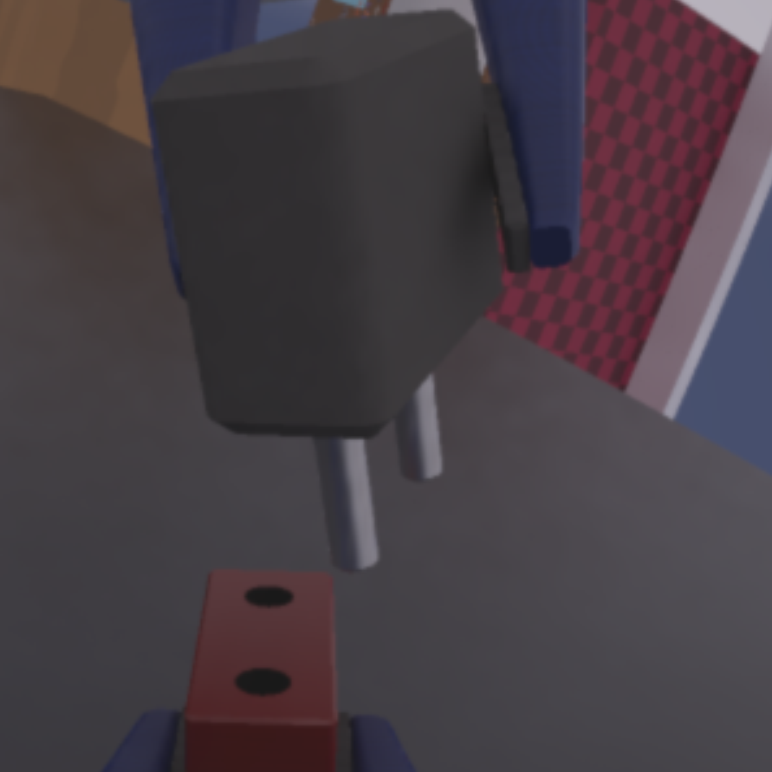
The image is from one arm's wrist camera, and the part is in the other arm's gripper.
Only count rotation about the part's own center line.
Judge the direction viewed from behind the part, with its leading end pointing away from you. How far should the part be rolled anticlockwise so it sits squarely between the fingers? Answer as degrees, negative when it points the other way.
19

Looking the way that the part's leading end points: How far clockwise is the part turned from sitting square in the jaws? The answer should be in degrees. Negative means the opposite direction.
19
